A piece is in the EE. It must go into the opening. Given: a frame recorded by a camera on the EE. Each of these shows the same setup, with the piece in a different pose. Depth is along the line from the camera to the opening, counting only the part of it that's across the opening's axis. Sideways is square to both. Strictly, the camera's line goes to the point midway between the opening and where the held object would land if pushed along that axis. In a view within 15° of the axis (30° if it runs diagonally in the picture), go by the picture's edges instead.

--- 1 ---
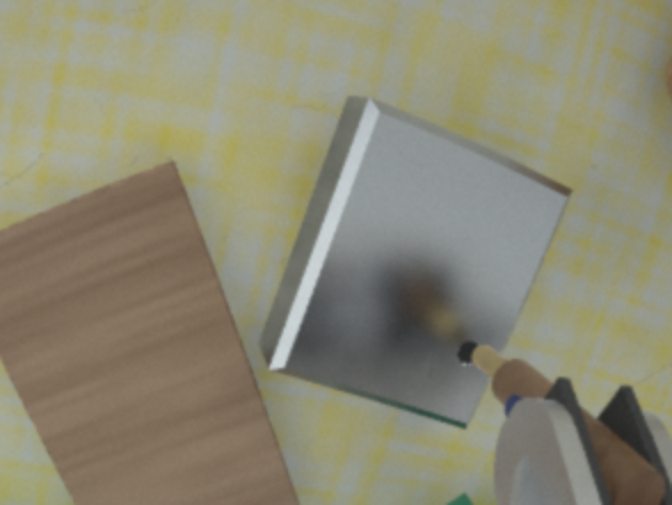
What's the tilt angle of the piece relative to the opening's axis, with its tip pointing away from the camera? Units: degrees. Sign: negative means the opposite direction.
-2

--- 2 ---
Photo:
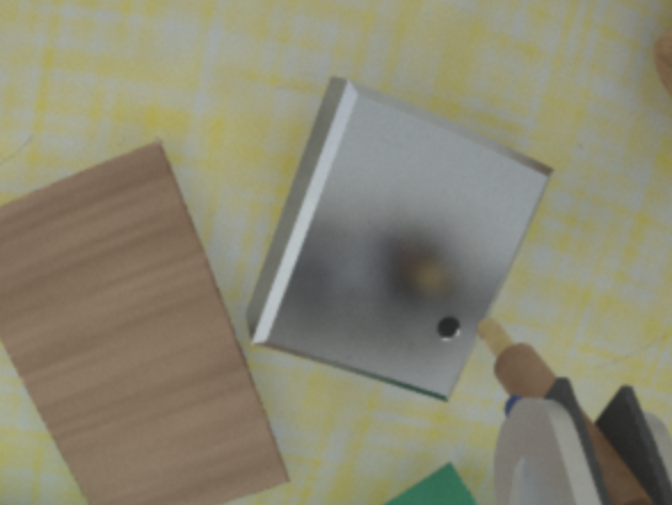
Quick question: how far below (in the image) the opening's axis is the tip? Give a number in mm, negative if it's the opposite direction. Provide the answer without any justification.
-4.5
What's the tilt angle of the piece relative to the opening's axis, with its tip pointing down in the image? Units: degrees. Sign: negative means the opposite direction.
-7
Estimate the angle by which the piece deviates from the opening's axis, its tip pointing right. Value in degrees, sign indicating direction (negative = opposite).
-3

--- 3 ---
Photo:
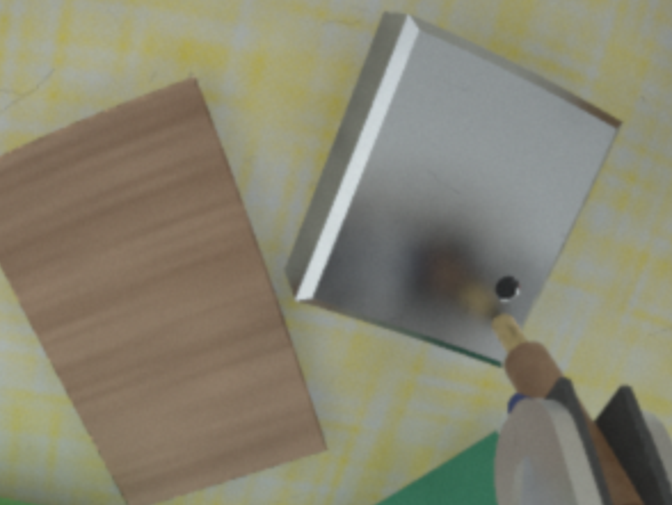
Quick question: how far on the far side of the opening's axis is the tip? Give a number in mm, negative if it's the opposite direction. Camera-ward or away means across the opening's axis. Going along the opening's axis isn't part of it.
3.4
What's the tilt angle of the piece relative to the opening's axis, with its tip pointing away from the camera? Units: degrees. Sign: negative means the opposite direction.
-3
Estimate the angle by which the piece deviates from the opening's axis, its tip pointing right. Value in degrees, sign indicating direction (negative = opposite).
5

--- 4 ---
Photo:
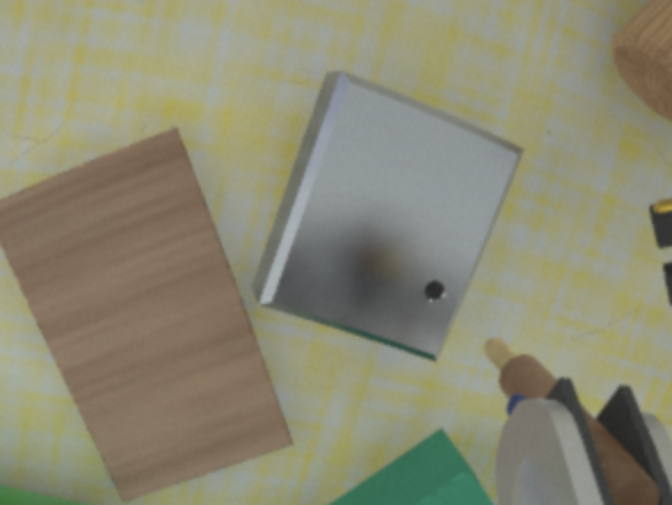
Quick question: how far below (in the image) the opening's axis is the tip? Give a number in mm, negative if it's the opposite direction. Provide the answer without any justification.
2.1
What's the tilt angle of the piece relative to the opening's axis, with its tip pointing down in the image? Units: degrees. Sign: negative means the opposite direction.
-3
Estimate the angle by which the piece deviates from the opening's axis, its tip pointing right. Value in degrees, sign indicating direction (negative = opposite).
0

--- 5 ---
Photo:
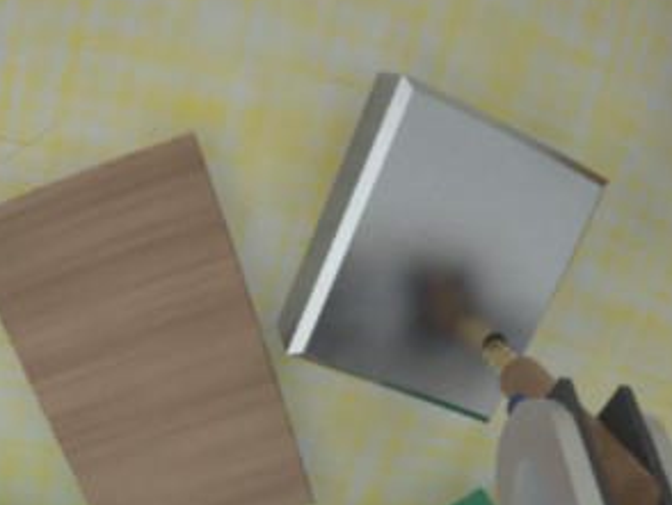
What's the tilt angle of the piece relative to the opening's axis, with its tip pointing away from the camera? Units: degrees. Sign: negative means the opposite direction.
0
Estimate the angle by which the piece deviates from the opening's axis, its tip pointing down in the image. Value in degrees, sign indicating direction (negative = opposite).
0

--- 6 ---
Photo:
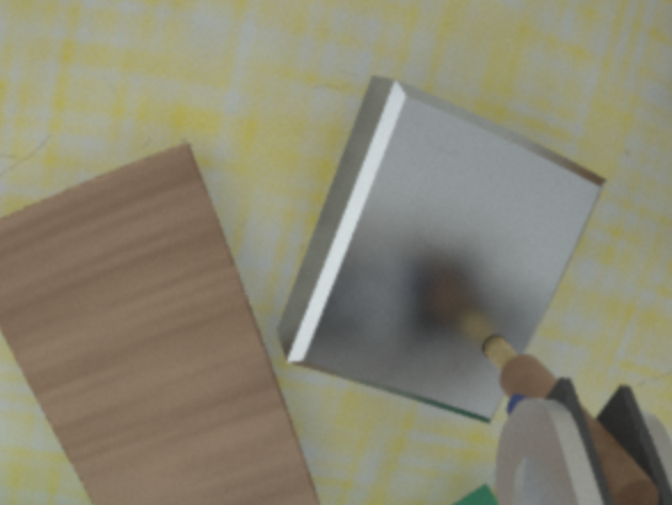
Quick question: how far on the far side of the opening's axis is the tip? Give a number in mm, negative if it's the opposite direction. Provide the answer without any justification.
0.0
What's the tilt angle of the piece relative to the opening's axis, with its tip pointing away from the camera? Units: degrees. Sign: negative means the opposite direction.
0
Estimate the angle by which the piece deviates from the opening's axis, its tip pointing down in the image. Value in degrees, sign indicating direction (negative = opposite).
0

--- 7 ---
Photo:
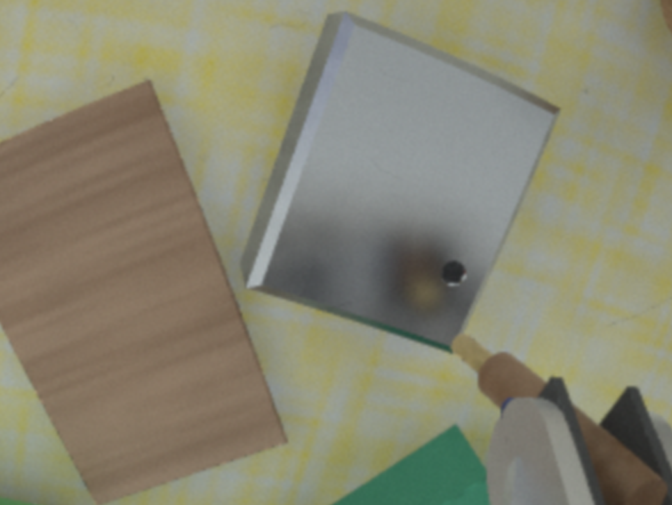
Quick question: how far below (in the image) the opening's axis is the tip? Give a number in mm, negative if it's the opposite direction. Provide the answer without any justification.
9.9
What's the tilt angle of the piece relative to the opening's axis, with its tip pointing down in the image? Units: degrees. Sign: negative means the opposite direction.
-1
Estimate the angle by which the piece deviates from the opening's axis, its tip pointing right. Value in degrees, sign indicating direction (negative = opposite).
-11

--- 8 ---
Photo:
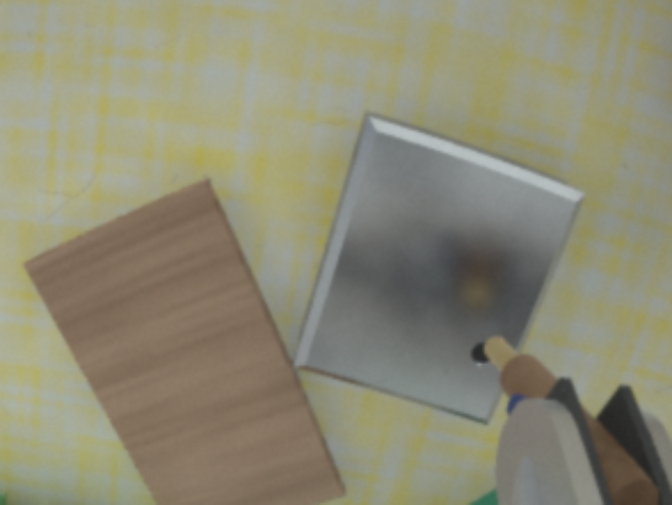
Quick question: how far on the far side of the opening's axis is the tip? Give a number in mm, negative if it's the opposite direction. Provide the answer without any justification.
-4.9
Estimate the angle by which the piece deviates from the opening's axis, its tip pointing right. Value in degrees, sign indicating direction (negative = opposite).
-10
